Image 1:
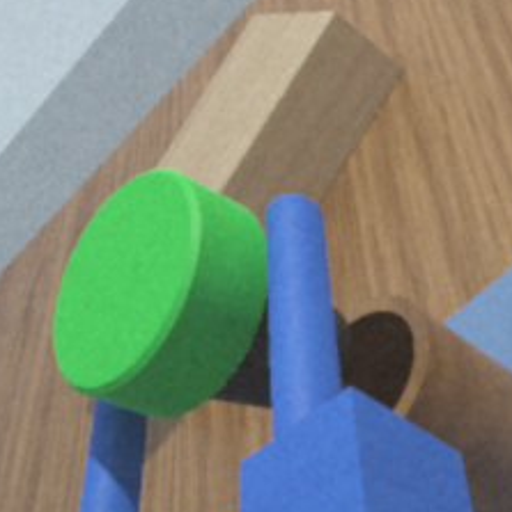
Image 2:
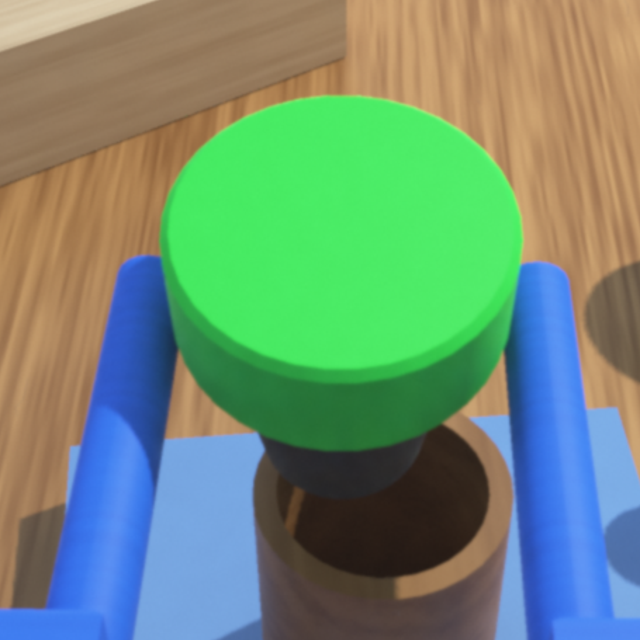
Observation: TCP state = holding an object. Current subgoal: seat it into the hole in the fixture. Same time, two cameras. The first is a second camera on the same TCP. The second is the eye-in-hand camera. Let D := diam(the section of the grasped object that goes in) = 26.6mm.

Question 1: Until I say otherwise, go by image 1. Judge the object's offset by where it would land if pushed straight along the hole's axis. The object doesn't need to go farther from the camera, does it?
No, it doesn't.
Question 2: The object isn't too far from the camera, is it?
Yes, it is.
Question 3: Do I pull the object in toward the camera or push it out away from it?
Pull it in toward the camera, 7.2 mm.
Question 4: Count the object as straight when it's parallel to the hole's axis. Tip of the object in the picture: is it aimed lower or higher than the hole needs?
higher
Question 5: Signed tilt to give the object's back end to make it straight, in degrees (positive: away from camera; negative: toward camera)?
+9°
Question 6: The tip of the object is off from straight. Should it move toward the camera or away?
toward
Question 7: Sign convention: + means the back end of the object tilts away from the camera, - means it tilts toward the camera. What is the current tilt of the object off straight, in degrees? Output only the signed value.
-9
